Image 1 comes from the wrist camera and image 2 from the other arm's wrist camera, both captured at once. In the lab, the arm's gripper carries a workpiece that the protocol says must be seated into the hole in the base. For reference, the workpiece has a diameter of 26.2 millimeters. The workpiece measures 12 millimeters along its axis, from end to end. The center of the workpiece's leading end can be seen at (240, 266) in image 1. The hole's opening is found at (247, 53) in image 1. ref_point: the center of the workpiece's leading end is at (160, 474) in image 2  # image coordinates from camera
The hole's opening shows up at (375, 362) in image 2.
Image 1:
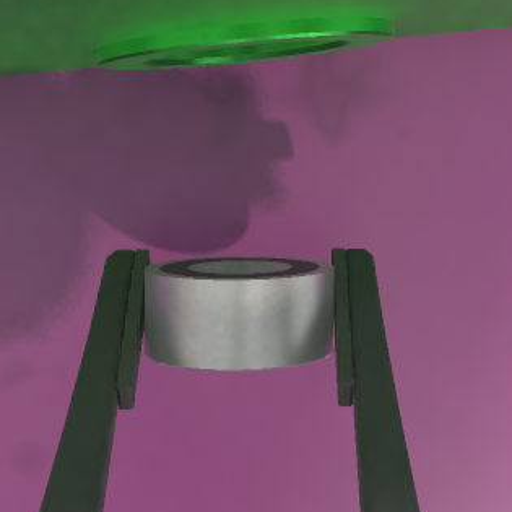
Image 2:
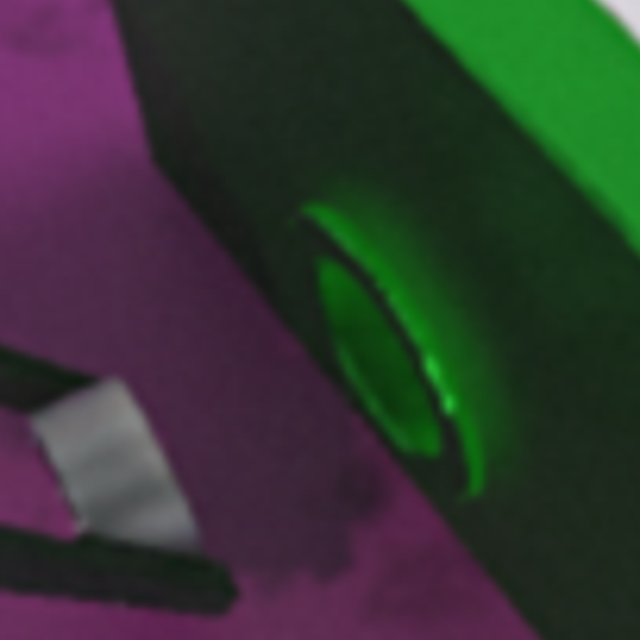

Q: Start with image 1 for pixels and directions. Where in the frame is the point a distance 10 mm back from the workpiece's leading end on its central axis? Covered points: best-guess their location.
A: (239, 339)

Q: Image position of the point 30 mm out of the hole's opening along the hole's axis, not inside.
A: (270, 271)

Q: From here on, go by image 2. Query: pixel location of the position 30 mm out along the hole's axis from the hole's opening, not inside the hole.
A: (167, 484)

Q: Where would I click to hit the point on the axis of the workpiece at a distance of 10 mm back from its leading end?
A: (86, 509)

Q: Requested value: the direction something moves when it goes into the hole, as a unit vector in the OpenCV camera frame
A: [0.83, -0.52, 0.21]

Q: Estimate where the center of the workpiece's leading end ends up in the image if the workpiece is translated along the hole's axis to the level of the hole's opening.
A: (360, 357)

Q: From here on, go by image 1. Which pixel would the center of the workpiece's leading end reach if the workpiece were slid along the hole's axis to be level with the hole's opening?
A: (218, 58)

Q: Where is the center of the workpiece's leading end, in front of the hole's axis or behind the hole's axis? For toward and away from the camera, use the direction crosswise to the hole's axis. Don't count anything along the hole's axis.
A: Behind

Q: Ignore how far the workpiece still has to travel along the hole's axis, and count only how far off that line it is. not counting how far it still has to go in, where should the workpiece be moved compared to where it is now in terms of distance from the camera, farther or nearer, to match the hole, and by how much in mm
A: nearer, 3.3 mm

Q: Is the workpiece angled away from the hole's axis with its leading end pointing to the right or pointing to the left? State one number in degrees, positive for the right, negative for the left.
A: 6

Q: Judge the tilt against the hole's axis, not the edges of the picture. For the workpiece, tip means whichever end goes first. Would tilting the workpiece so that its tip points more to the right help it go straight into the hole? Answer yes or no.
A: no

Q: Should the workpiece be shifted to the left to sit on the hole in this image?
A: No

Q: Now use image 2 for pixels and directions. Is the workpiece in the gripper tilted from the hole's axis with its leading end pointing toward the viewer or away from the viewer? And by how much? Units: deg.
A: Toward, 4°

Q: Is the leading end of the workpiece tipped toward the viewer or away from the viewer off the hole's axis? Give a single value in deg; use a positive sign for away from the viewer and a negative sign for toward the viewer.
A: -4

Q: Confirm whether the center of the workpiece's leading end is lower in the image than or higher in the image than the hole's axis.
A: Higher

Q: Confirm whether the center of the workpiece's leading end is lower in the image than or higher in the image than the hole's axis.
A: Higher
